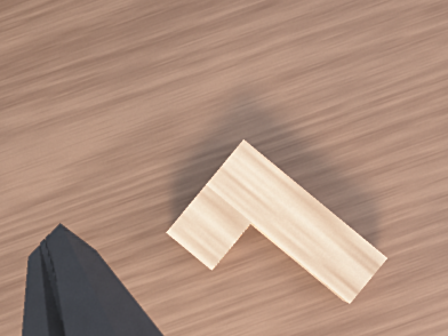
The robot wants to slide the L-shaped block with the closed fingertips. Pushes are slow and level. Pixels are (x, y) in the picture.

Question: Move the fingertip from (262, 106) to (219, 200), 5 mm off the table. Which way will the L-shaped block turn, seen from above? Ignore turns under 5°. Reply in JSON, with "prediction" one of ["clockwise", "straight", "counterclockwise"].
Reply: {"prediction": "counterclockwise"}
